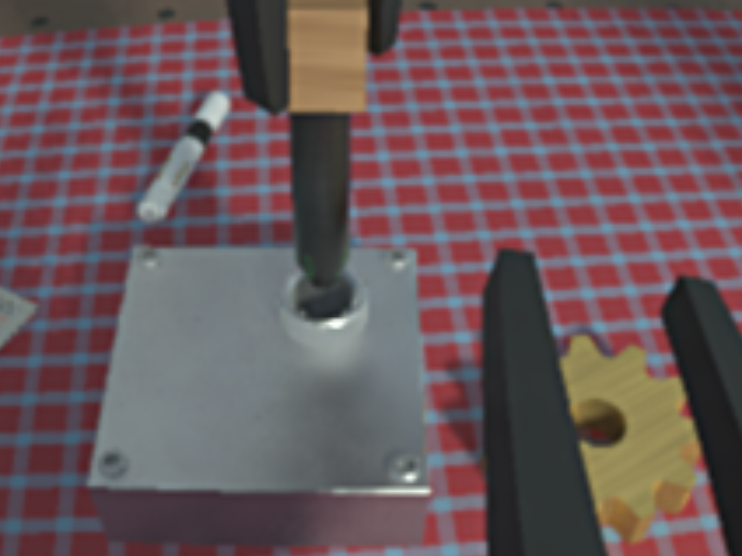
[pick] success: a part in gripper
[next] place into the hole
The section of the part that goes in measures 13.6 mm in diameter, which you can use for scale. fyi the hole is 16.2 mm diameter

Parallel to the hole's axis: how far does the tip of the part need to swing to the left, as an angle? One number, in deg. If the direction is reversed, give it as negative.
0
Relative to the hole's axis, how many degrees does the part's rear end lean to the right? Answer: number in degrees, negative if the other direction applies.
0
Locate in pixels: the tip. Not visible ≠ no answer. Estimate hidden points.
(322, 277)
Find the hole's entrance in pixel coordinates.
(323, 291)
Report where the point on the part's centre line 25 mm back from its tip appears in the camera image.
(321, 202)
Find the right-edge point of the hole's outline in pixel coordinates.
(355, 290)
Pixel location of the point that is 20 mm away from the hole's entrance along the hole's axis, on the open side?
(322, 233)
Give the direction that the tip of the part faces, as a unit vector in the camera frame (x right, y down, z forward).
[0.01, 0.70, 0.72]
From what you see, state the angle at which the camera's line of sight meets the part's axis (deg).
44
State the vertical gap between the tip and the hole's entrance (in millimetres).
3.9
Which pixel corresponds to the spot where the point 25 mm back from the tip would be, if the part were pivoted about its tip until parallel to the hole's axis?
(321, 202)
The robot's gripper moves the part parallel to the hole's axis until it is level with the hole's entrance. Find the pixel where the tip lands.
(322, 288)
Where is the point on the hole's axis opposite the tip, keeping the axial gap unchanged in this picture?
(322, 280)
